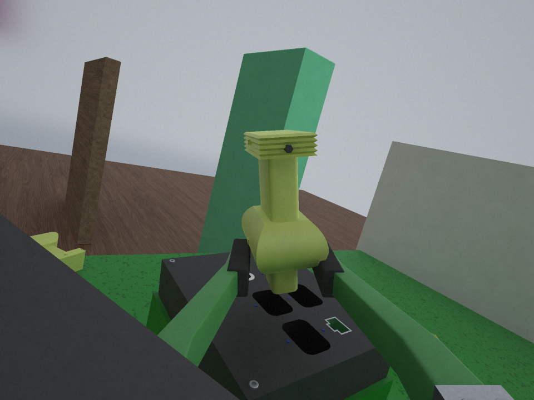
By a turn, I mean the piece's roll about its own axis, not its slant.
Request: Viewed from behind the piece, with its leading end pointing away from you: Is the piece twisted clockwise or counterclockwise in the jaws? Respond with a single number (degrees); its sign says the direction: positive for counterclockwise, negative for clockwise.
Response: +10
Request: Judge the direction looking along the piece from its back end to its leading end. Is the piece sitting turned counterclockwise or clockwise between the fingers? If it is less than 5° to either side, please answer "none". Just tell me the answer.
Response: counterclockwise
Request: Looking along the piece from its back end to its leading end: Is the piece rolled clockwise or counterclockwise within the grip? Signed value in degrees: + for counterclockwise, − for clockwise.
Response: +10
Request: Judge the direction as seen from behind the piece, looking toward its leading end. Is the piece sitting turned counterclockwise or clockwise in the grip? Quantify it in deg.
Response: counterclockwise, 10°
